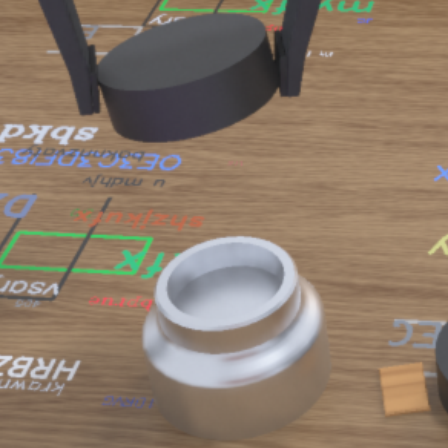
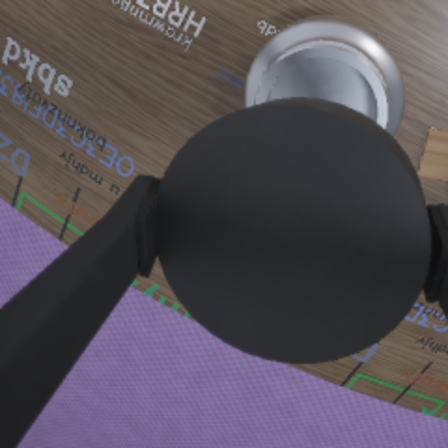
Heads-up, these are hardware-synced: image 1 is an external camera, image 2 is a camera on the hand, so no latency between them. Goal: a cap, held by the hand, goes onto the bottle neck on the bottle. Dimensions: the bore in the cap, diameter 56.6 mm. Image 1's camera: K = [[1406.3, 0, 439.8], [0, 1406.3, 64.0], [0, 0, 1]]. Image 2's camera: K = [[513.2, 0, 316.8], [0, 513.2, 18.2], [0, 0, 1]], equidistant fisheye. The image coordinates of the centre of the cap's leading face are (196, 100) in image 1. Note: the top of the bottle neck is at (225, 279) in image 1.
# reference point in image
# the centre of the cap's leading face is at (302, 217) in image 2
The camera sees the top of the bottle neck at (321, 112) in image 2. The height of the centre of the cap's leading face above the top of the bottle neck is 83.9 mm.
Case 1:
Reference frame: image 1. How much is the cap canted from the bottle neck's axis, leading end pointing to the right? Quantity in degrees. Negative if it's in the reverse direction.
5.9
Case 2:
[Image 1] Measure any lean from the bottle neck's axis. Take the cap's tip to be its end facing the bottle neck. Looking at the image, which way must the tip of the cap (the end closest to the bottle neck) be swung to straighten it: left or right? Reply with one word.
left
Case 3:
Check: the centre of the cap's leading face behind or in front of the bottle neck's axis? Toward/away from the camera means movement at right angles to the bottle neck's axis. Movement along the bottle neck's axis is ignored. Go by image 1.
in front
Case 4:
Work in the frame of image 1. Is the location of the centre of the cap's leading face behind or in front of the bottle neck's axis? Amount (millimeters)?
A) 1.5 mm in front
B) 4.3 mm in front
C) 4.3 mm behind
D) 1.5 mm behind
B
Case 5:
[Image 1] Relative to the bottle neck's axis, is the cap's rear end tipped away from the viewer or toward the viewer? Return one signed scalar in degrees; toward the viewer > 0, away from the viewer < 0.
-8.0
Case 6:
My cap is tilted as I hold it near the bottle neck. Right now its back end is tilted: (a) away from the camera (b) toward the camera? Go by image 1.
a
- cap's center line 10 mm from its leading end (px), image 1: (188, 75)
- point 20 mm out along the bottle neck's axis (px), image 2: (317, 127)
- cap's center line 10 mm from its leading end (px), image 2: (293, 231)
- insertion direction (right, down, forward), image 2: [0.07, -0.08, 0.99]
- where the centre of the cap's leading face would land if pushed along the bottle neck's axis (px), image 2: (321, 123)
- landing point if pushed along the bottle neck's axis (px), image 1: (228, 286)
